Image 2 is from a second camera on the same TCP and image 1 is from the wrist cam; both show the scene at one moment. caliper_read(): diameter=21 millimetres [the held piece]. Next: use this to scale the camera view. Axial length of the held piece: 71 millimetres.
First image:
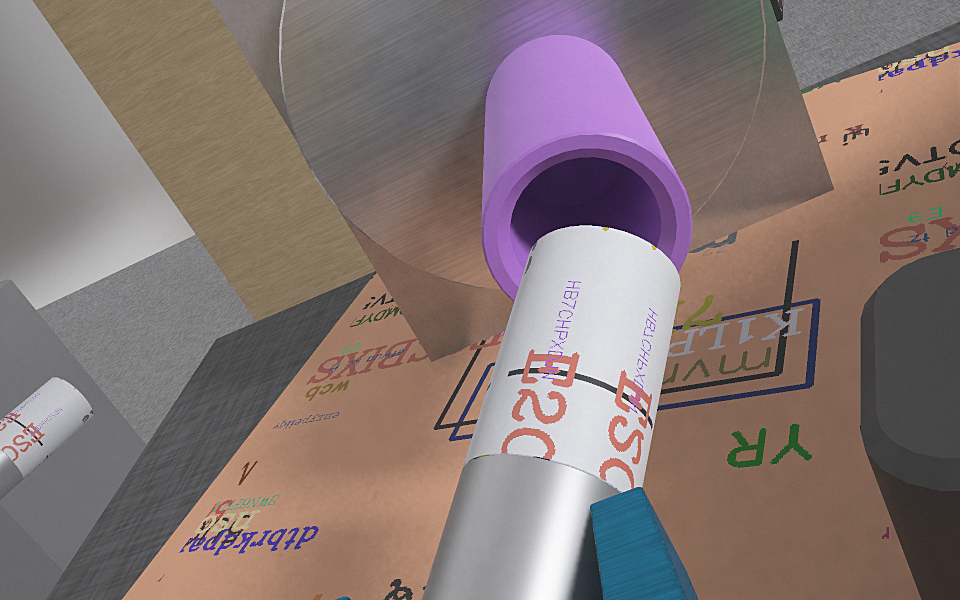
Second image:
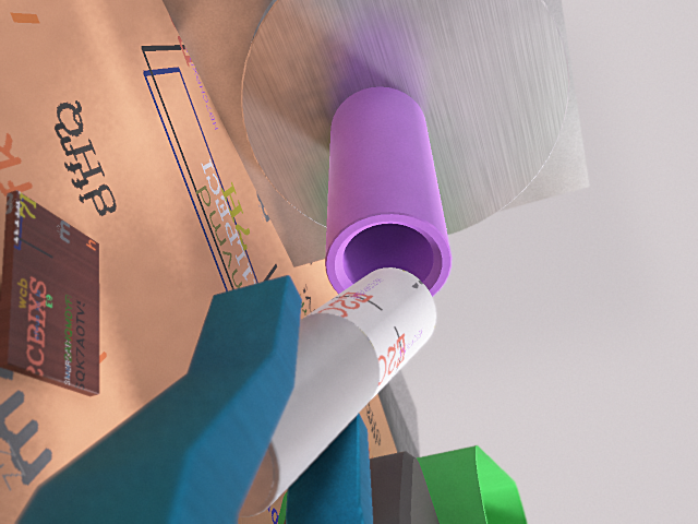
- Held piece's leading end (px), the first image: (603, 273)
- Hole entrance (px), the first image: (586, 234)
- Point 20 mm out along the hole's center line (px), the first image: (600, 293)
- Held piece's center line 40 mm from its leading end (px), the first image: (533, 552)
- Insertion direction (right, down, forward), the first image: [0.01, -0.46, 0.89]
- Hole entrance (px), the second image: (388, 265)
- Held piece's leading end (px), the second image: (394, 309)
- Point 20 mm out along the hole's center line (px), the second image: (392, 318)
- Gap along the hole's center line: 16 mm
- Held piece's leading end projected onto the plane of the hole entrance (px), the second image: (391, 268)
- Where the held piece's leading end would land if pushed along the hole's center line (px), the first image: (592, 229)
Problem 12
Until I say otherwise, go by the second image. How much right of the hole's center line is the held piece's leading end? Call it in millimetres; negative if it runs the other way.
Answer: 1
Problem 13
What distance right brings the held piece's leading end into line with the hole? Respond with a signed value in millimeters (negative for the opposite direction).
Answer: -1
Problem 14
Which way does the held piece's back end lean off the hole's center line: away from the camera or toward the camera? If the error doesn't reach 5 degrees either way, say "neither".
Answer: Toward
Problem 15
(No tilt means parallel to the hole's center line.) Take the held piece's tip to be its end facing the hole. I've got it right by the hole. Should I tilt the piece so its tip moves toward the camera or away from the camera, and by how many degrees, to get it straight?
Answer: Tip toward the camera, 23°
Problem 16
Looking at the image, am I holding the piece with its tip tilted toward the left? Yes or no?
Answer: No
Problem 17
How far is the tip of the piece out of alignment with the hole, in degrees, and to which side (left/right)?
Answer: 24 degrees, right
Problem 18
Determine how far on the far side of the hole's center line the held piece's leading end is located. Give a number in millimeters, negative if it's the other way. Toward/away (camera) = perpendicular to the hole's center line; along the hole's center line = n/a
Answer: 1
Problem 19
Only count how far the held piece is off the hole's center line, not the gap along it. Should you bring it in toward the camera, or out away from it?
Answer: In toward the camera
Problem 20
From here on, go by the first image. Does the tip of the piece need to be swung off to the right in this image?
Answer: No.
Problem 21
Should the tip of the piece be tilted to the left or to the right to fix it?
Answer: The tip should be tilted to the left.
